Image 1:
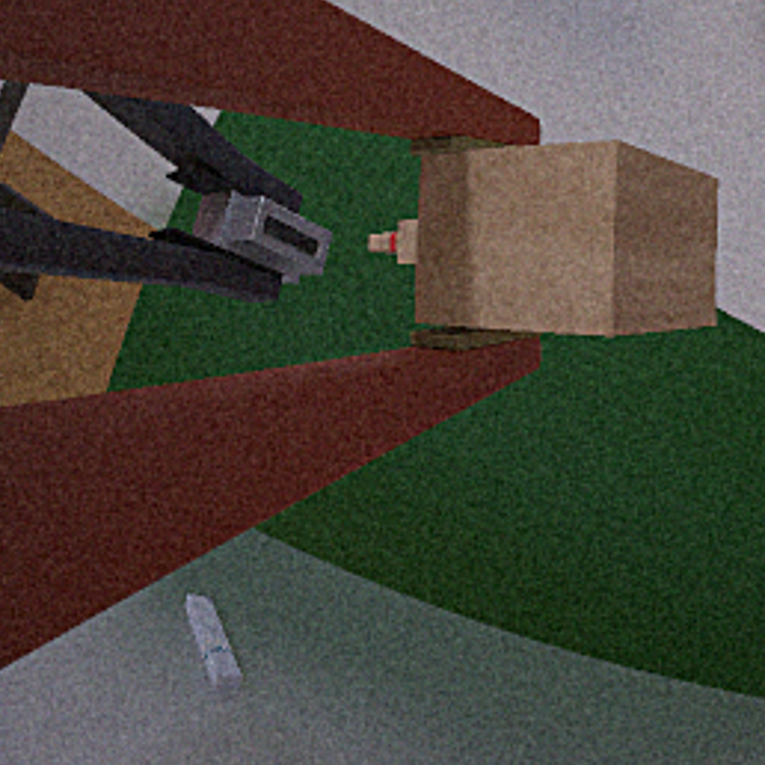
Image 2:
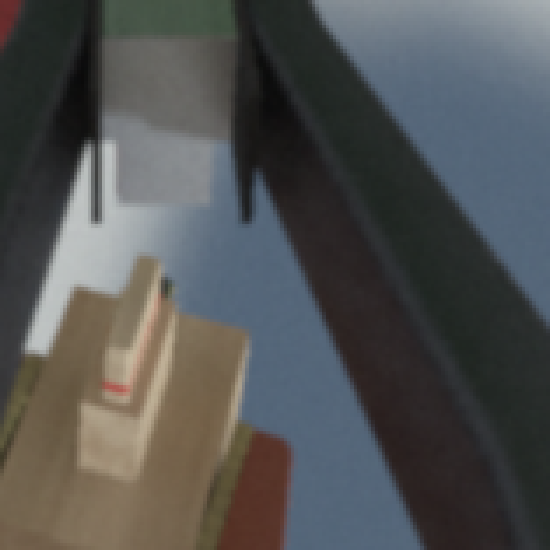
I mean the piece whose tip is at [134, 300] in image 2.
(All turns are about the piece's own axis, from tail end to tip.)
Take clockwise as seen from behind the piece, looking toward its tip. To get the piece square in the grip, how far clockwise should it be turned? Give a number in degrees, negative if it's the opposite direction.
-3.5
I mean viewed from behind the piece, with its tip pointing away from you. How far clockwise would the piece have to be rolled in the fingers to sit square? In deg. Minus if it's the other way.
-3.5
